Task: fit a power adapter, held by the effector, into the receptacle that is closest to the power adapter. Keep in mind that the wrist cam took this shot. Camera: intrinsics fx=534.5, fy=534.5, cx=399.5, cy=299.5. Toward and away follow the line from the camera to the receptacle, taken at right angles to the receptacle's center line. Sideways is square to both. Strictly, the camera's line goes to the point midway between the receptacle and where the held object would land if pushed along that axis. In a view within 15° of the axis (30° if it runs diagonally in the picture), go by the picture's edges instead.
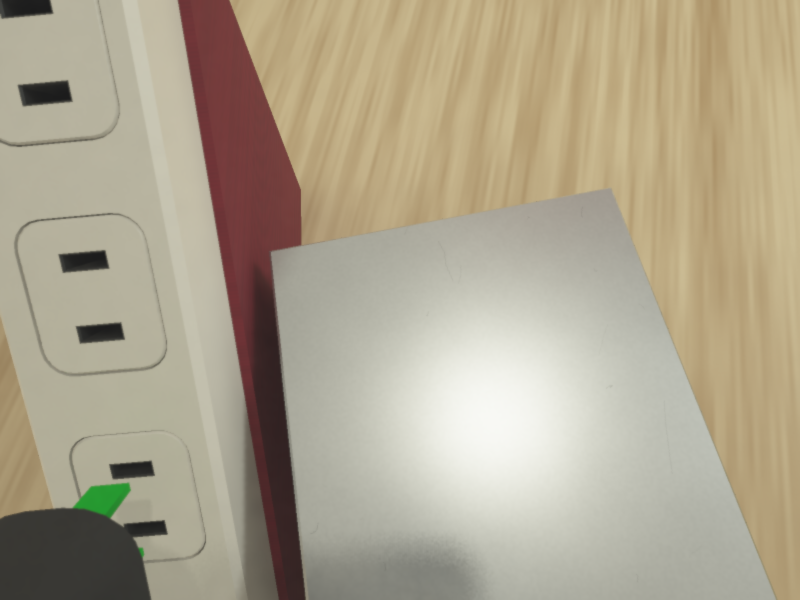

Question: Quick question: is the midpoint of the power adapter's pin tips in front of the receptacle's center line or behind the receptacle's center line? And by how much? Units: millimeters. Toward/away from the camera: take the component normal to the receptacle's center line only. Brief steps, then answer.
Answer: Leading end at (119, 519), receptacle at (139, 500)
Gap along the axis ≈ 9.2 mm
Pushed straight in, it lands at (143, 488)
Its miss has a component of 12.2 px toward the viewer
Scale that way ≈ 4.66 px/mm
Offset = 12.2 / 4.66 = 2.6 mm
Answer: 2.6 mm in front

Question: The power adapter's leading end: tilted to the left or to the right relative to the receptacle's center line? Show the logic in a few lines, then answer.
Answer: Leading end at (119, 519)
10 mm back along its center line: (90, 560)
If it were straight, that would be at (86, 561)
The difference has a component of 2.7 px to the right
At about 6.64 px/mm, that's 2.7 / 6.64 = 0.4 mm
Its rear end leans asin(0.4 / 10) = 2° that way, so its leading end points to the left
Answer: left

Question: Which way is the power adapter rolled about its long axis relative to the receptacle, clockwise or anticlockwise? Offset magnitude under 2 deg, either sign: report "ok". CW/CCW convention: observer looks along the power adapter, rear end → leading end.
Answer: ok
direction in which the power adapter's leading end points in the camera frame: [-0.06, -0.24, 0.97]
